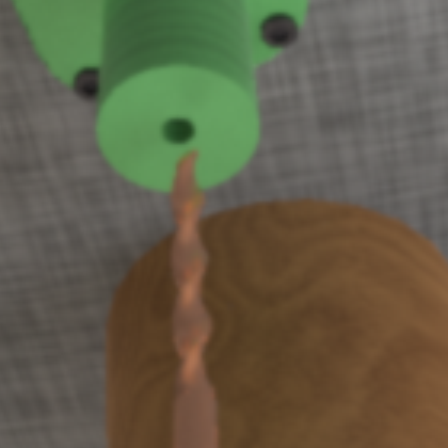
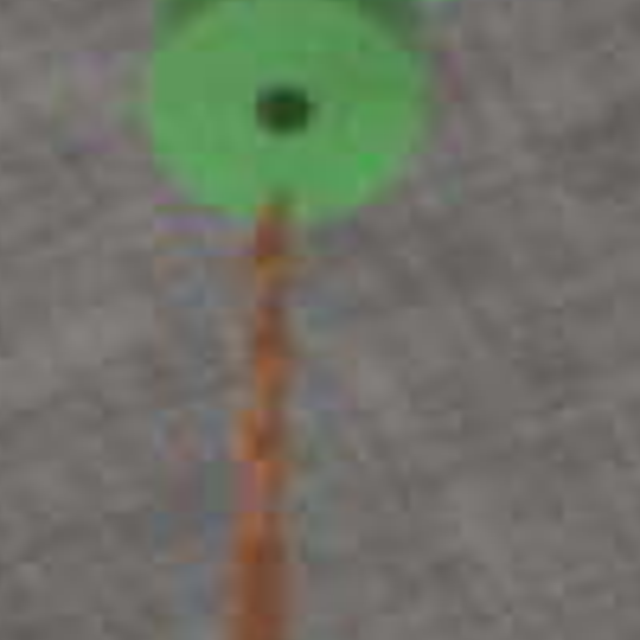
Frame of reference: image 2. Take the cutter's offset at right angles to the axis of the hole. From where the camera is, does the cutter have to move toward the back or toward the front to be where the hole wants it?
front
